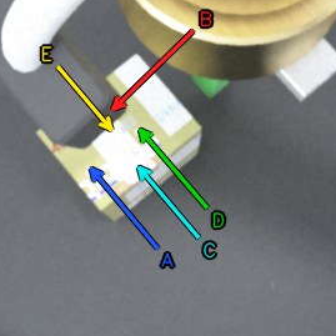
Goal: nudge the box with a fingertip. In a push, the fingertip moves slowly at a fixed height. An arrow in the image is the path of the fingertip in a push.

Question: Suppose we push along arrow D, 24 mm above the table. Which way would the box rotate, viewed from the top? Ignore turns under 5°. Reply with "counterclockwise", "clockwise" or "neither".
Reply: counterclockwise
